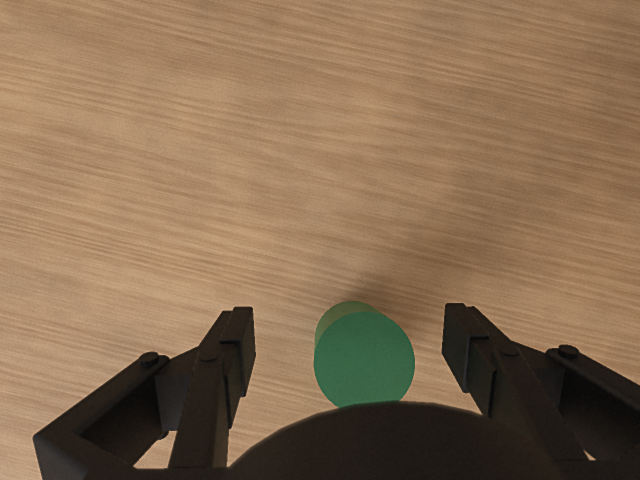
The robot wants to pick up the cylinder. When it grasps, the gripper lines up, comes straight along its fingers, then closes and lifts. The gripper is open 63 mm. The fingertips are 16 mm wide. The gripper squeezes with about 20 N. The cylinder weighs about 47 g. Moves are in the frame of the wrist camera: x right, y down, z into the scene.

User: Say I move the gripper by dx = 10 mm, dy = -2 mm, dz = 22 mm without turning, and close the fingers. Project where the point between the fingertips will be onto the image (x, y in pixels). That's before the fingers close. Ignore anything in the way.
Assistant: (370, 312)

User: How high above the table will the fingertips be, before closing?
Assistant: 38 mm

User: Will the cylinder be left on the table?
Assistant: No.
